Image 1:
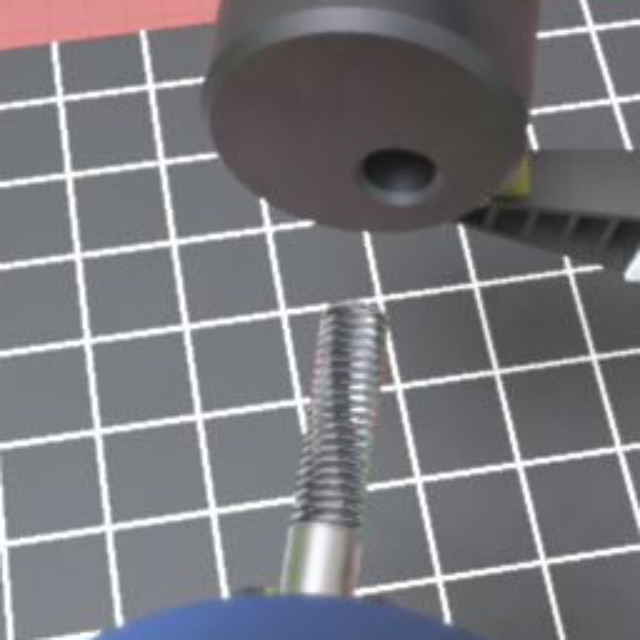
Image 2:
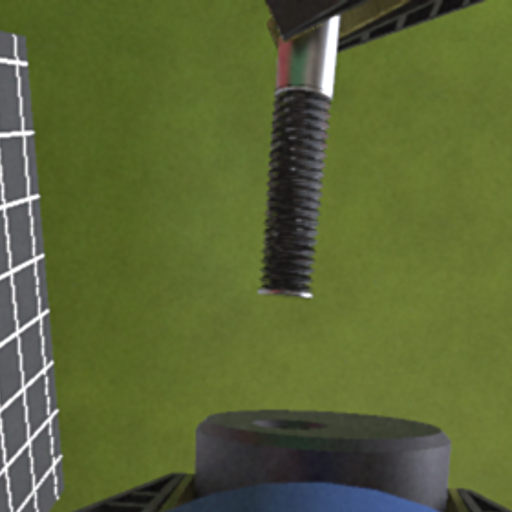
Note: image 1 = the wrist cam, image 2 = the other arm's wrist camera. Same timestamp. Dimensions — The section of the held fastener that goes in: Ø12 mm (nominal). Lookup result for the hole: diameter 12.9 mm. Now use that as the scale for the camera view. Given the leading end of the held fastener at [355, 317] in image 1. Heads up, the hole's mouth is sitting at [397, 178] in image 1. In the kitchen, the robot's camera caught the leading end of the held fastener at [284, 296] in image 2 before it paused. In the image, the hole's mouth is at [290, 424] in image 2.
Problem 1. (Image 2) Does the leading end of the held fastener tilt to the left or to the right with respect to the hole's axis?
Left

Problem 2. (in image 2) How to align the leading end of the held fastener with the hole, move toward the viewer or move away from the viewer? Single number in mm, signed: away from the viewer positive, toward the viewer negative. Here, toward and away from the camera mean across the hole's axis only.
-3.9

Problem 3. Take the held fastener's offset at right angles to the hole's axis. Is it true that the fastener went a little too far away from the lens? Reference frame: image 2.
Yes

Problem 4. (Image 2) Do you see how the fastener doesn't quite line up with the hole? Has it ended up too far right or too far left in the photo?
It's ended up too far left.

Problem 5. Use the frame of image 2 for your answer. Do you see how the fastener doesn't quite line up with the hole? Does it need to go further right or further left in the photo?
It needs to go further right.
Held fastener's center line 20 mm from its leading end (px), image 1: [341, 423]
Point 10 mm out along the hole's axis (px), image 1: [390, 227]
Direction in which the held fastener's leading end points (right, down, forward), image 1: [0.14, -0.94, 0.30]
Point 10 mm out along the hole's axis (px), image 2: [292, 376]
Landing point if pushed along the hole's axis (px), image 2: [279, 421]
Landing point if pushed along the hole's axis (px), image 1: [374, 184]
